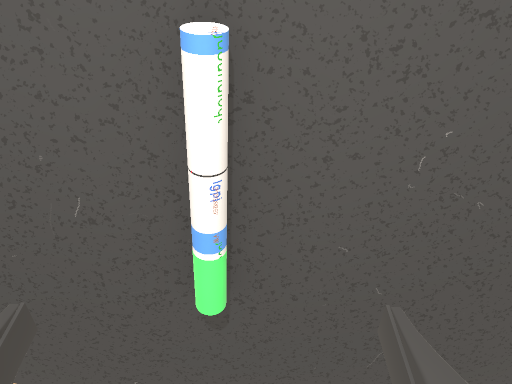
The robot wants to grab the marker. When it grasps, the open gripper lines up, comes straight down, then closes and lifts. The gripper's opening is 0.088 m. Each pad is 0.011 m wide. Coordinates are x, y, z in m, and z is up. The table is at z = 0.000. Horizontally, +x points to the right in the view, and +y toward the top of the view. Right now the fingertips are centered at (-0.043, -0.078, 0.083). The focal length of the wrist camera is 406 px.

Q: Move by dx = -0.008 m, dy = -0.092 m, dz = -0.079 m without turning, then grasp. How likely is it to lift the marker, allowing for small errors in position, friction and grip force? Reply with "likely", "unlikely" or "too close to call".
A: likely

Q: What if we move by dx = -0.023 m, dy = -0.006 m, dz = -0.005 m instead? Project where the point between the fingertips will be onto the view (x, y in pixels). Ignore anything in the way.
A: (124, 315)

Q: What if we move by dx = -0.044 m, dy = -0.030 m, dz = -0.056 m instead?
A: (116, 247)
